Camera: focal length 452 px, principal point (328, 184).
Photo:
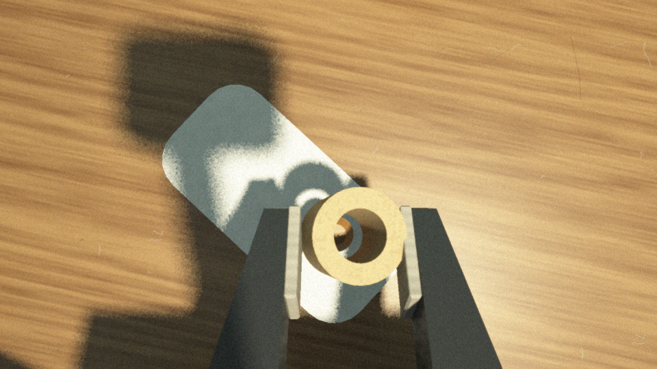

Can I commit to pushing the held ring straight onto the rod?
No. Swing the held ring's rear end 11° left and 4° down in the image, pivoting on its leading end. Shift the held ring 1.0 mm left. Then push it straight on.
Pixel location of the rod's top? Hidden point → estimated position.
(335, 234)
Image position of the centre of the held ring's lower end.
(340, 235)
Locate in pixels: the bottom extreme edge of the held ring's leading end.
(340, 277)
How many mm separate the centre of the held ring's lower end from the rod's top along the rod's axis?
Can't tell exactly when looking along the axis: probably 0 to 9 mm. A side view would help.
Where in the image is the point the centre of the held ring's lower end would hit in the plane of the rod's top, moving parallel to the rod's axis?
(339, 234)
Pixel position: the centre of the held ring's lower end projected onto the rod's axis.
(335, 235)
